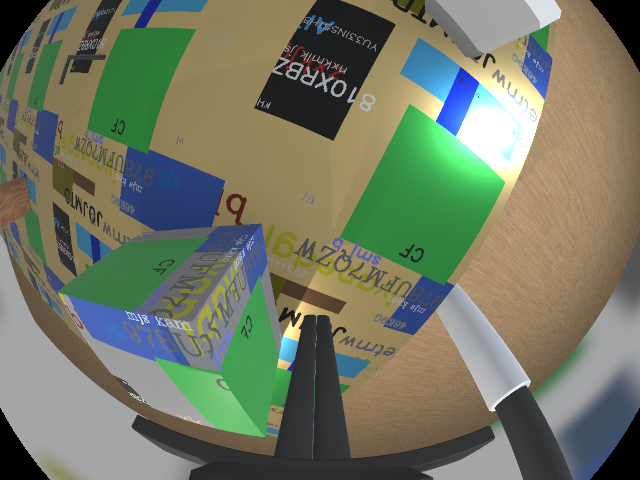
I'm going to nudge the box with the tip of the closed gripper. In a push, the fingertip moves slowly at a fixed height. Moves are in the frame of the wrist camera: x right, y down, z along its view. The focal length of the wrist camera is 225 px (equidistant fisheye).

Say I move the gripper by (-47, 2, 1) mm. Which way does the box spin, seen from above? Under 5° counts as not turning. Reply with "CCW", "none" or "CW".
none
